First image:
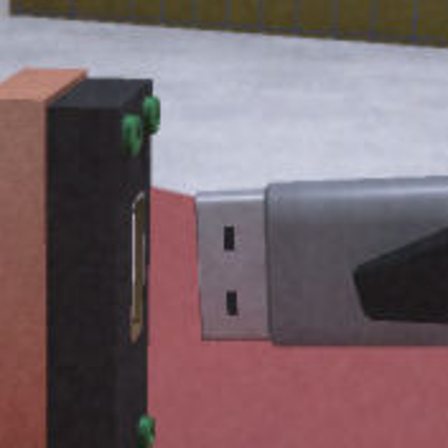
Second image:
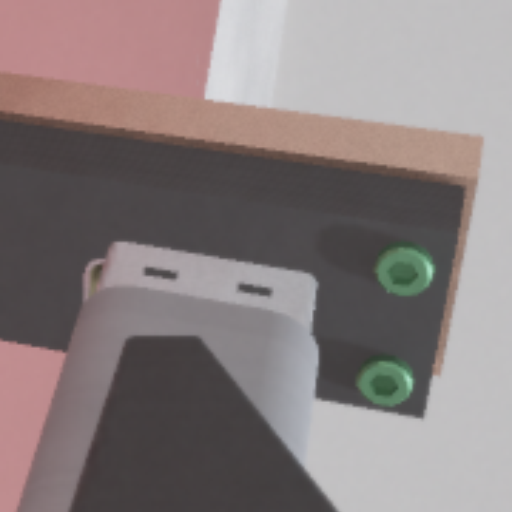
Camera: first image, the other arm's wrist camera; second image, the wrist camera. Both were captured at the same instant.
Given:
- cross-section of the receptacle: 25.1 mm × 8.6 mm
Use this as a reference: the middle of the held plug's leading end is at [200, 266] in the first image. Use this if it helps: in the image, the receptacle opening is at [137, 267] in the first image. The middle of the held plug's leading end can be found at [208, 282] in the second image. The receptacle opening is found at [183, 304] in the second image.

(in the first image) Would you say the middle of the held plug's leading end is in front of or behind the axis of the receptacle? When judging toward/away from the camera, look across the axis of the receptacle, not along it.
In front
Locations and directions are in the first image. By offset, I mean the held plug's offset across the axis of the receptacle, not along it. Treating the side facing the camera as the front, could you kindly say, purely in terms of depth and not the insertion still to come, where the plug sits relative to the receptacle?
In front of it
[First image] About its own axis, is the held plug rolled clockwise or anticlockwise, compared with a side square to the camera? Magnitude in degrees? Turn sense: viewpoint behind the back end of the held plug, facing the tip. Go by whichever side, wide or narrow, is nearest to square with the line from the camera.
Anticlockwise, 13.4 degrees
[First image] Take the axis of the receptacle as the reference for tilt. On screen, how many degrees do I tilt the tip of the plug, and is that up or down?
5.6°, up
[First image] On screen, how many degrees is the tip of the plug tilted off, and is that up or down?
5.6°, down
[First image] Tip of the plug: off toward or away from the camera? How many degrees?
Toward, 3.3°
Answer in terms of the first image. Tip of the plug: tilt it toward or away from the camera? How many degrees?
Away, 3.3°
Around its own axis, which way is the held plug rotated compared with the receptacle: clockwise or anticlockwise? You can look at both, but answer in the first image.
Clockwise
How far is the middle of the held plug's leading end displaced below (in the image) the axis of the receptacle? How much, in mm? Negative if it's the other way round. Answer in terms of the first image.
-1.0
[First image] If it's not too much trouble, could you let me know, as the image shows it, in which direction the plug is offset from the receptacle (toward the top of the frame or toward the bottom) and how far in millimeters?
Toward the top of the frame, 1.0 mm
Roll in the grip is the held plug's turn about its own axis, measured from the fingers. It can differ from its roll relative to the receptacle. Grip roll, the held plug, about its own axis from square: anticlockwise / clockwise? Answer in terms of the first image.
Clockwise
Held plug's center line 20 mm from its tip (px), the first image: [328, 263]
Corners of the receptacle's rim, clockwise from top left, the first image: [143, 192], [141, 325], [131, 341], [133, 205]
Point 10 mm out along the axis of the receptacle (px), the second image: [166, 347]
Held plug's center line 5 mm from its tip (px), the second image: [203, 307]
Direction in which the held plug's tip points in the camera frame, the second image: [0.26, -0.59, 0.76]
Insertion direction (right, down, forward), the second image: [0.33, -0.51, 0.79]
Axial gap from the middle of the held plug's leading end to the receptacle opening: 12.7 mm
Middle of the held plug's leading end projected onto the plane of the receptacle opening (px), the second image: [229, 229]
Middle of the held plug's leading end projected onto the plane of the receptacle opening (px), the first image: [123, 260]
